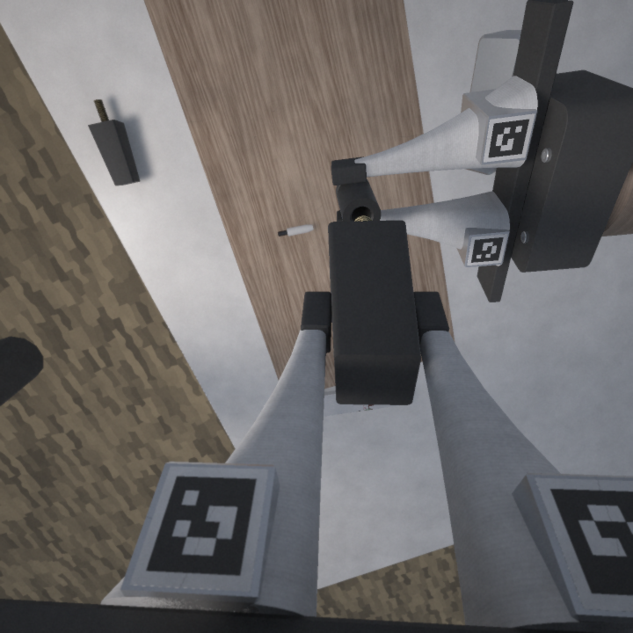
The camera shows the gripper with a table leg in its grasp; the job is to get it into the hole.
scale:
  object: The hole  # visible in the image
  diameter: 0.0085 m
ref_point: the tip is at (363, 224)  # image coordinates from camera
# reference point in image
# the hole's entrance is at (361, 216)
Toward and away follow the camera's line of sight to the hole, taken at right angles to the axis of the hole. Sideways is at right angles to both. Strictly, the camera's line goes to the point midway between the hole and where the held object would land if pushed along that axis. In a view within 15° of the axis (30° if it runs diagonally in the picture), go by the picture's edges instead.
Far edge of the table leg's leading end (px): (365, 232)
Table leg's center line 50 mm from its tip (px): (369, 309)
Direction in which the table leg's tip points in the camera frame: [0.05, -0.68, 0.73]
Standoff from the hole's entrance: 11.6 mm
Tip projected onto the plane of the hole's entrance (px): (358, 211)

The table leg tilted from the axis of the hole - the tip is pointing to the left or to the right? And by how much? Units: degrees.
Right, 7 degrees

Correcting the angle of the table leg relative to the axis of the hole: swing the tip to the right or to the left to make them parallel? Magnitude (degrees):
Left, 7 degrees

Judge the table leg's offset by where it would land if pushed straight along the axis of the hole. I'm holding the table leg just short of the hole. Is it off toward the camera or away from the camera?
It's off toward the camera.

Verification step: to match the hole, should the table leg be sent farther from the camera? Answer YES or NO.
YES
